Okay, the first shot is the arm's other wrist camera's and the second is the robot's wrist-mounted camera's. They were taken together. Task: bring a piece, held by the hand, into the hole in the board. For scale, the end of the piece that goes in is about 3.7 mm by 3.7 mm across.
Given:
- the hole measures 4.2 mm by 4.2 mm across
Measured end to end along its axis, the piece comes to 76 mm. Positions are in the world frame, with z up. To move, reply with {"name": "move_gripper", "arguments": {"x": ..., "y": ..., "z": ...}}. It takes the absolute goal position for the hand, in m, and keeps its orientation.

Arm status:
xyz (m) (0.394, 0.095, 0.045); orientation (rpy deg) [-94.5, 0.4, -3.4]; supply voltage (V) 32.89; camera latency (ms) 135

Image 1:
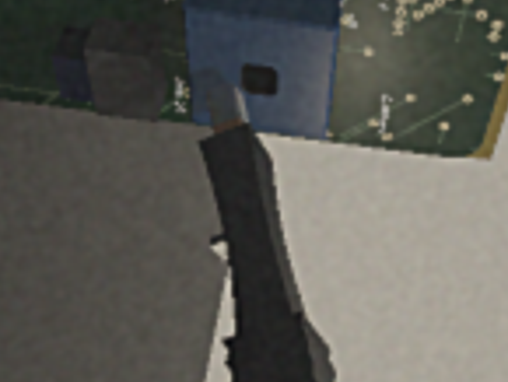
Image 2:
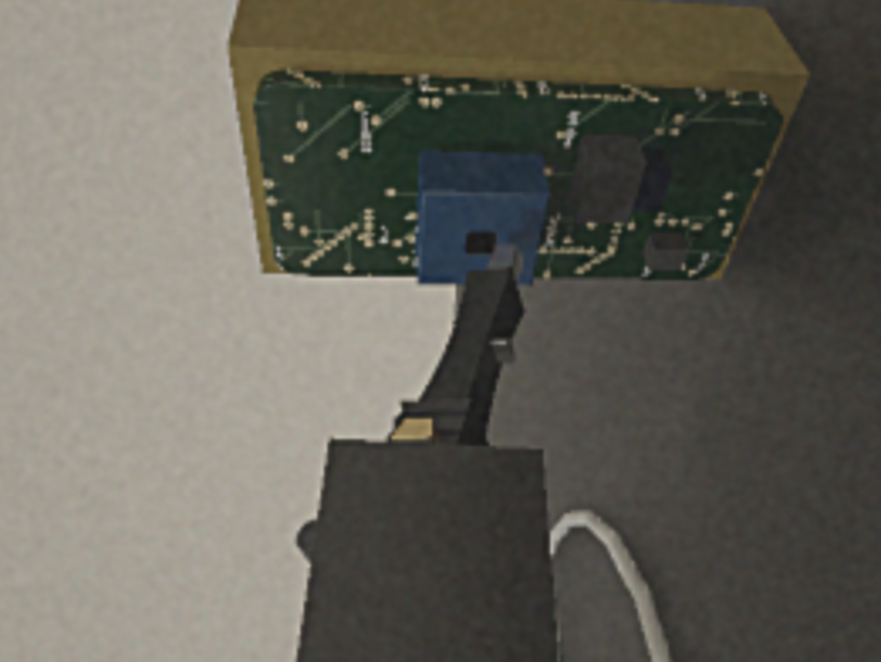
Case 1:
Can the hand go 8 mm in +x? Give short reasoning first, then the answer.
Now at (0.394, 0.095, 0.045)
Move by (0.008, 0.000, 0.000)
x: 0.394 + 0.008 = 0.402
y: 0.095 + 0.000 = 0.095
z: 0.045 + 0.000 = 0.045
Answer: {"name": "move_gripper", "arguments": {"x": 0.402, "y": 0.095, "z": 0.045}}

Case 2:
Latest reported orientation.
[-94.5, 0.4, -3.4]
